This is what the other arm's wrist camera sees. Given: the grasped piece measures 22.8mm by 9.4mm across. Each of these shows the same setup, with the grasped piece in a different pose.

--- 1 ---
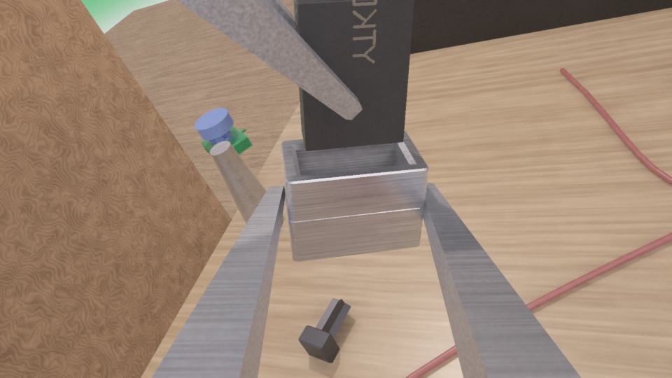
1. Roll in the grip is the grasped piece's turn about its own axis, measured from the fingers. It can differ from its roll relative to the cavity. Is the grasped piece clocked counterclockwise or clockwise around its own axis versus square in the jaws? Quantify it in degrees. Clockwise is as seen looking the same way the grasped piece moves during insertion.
0°
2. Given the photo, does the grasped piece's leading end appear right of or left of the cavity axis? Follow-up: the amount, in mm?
0.0 mm
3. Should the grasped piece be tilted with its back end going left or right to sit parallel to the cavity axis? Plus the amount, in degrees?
0°
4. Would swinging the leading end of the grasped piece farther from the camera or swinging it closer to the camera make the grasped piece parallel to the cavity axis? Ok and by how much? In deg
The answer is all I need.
0°
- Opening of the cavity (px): (351, 153)

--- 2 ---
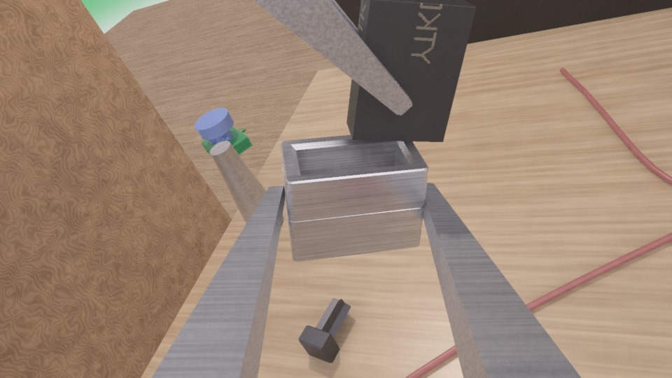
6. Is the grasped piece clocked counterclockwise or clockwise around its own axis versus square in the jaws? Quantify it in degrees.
0°
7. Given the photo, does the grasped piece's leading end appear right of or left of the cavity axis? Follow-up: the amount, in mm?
Right, 10.3 mm
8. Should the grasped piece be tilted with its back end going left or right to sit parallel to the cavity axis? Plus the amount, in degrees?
Left, 6°
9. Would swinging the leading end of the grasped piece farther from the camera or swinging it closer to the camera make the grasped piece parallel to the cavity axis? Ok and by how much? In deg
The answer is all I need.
Farther, 2°
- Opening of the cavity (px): (351, 153)

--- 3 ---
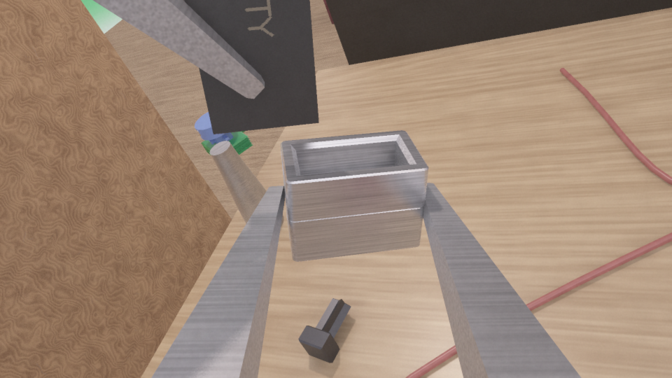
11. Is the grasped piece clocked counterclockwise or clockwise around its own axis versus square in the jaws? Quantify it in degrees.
0°
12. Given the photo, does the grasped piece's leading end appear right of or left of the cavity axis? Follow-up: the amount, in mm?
Left, 19.4 mm
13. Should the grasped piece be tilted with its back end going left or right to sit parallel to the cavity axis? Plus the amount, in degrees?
Right, 2°
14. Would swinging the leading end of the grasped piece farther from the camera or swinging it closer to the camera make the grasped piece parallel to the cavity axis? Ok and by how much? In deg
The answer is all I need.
0°
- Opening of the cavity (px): (351, 153)

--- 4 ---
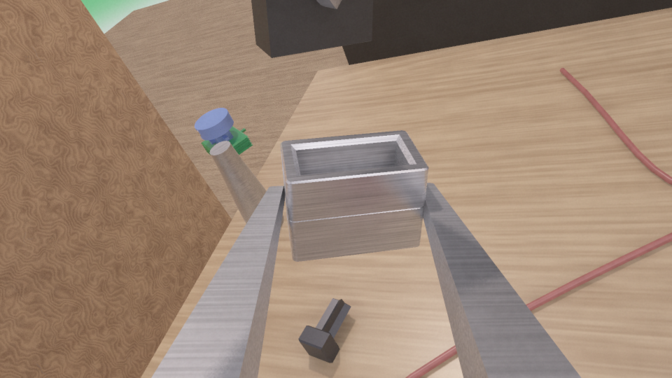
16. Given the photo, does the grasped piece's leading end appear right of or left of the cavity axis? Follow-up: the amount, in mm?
Left, 8.0 mm
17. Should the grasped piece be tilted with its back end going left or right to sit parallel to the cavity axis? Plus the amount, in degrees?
0°
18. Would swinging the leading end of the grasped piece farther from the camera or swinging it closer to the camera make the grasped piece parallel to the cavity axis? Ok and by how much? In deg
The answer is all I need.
0°
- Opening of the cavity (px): (351, 153)

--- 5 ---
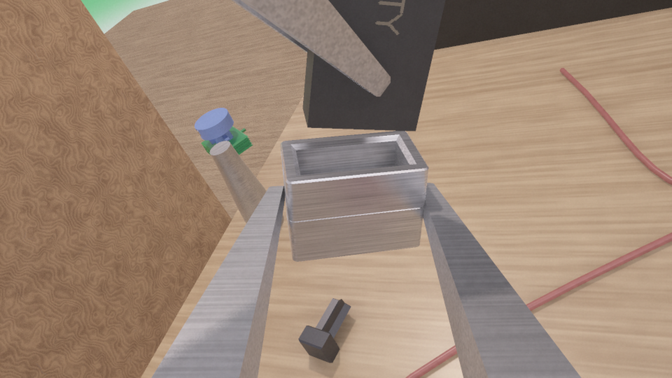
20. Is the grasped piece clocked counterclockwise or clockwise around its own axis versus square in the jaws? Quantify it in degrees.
Clockwise, 20°
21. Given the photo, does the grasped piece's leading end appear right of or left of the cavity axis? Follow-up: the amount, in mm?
Right, 1.5 mm
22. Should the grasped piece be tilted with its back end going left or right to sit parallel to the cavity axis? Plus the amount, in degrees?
Left, 7°
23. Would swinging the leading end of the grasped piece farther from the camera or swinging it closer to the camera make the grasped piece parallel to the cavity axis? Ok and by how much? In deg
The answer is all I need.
Farther, 2°
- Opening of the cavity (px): (351, 153)

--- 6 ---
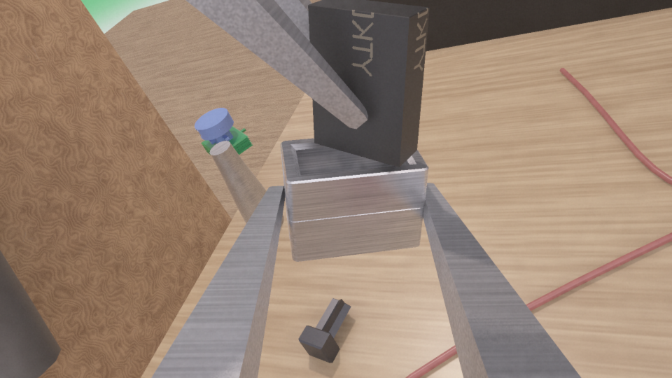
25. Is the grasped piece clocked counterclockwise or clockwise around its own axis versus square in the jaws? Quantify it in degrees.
Clockwise, 26°
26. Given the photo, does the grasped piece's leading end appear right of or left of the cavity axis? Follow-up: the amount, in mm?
Right, 3.2 mm
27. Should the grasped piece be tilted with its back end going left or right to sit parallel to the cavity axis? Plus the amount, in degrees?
0°
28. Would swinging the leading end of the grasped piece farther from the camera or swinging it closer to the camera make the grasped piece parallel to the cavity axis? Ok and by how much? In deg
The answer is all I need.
Farther, 1°
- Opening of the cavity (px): (351, 153)

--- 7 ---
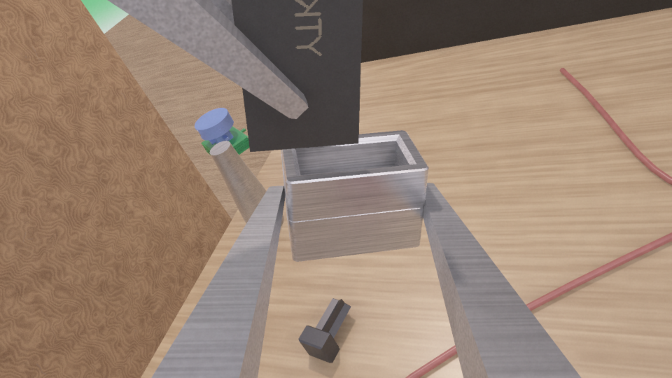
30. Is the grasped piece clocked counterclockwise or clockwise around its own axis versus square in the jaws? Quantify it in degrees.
Counterclockwise, 1°
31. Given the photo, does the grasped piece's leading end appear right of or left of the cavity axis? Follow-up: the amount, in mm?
Left, 11.0 mm
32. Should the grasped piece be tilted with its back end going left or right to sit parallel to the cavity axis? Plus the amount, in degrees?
Left, 1°
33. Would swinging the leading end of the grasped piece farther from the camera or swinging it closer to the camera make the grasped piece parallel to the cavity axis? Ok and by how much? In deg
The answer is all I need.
Closer, 1°
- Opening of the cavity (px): (351, 153)

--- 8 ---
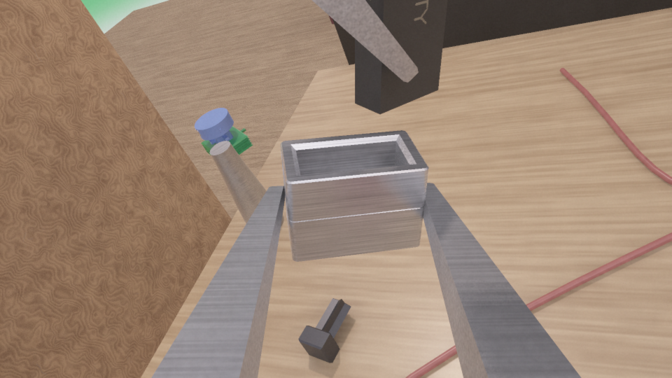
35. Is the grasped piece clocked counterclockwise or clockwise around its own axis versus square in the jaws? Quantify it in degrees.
Counterclockwise, 31°
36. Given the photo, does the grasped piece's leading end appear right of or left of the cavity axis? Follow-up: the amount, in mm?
Right, 11.2 mm
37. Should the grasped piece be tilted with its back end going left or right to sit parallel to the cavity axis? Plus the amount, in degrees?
Right, 1°
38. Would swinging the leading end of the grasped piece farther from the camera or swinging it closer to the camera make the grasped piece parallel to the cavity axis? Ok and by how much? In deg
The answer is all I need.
0°
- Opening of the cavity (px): (351, 153)
